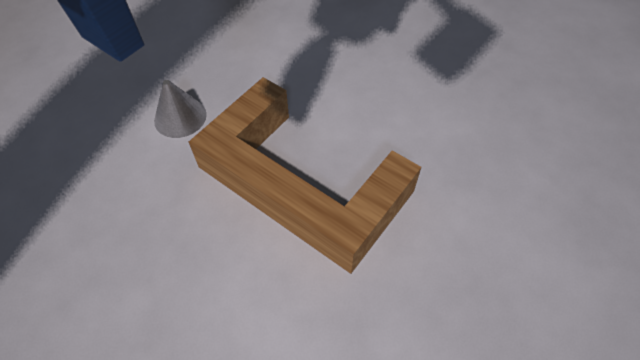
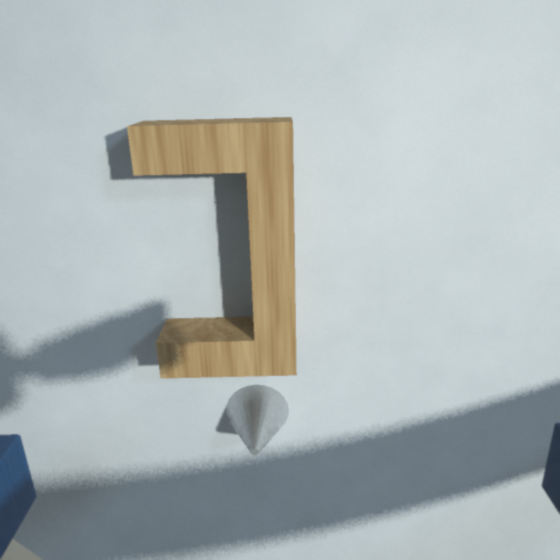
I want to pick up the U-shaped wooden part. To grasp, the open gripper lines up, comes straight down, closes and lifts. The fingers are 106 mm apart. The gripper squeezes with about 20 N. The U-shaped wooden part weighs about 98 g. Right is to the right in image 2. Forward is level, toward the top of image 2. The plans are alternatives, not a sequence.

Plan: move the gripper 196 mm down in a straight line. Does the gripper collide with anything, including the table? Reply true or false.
true

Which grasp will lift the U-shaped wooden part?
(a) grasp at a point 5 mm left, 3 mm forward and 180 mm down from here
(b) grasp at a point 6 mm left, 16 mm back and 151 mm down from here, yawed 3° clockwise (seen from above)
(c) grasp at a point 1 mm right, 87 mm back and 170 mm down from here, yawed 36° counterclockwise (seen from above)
(a)

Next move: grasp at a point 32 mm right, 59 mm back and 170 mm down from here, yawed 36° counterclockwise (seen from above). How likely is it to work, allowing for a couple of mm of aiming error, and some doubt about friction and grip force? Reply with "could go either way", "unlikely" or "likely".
unlikely

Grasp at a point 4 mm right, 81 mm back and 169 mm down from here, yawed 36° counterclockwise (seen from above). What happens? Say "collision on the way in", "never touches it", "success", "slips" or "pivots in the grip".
slips

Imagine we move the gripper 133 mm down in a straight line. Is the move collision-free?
Yes

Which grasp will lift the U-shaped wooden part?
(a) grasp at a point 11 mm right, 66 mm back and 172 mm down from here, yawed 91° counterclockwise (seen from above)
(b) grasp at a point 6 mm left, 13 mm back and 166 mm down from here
(b)

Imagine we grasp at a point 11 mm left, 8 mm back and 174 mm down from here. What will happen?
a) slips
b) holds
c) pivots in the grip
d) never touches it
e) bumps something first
b

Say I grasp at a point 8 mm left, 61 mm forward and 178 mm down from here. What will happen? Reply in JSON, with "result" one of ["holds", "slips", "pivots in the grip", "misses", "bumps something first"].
{"result": "bumps something first"}

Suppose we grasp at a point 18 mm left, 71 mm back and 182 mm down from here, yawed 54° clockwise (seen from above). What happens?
It's held firmly, and lifts cleanly.

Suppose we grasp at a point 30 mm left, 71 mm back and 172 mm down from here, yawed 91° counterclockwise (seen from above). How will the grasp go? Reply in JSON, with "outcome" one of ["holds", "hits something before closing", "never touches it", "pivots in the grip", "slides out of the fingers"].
{"outcome": "hits something before closing"}

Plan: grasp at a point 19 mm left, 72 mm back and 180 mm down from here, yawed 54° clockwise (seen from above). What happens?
It's held firmly, and lifts cleanly.

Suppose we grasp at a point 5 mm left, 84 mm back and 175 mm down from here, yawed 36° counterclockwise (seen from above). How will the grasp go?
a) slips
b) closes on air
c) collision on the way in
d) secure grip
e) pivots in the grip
a
